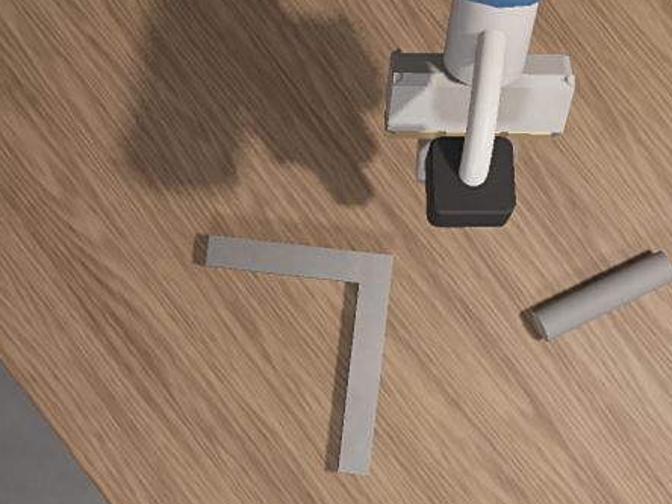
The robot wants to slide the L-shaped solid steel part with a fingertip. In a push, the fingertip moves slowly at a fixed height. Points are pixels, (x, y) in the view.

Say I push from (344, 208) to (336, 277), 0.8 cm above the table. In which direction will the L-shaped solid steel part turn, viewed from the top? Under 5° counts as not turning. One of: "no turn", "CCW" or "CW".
no turn
